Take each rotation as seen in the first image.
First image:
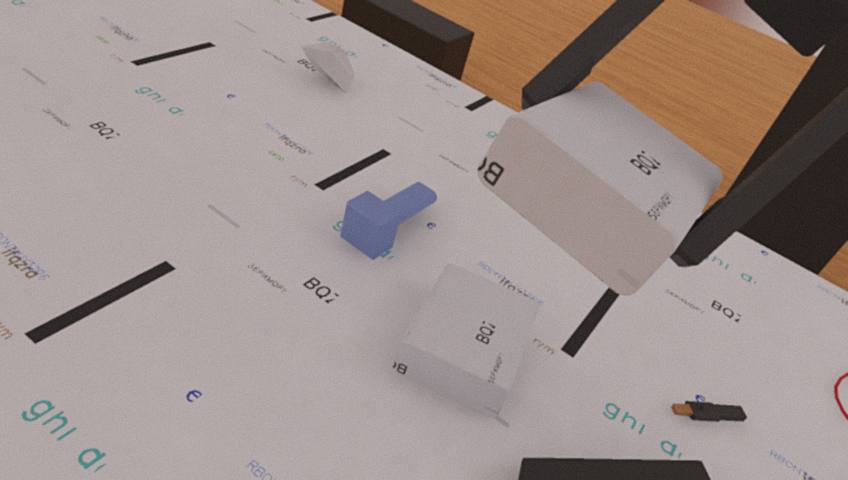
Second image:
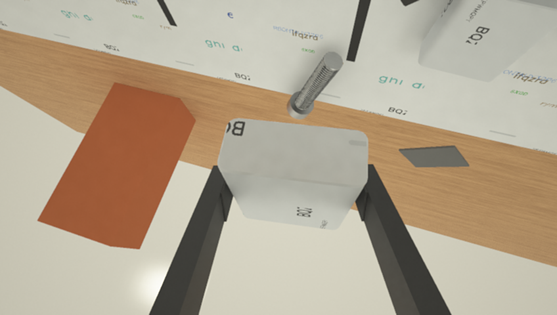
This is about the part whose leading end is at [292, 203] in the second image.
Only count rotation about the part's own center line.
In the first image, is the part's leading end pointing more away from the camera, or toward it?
toward
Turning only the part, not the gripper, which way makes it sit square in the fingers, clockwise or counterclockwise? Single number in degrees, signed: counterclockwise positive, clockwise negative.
-8
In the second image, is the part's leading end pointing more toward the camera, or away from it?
away
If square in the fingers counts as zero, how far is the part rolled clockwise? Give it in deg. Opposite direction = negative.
-8
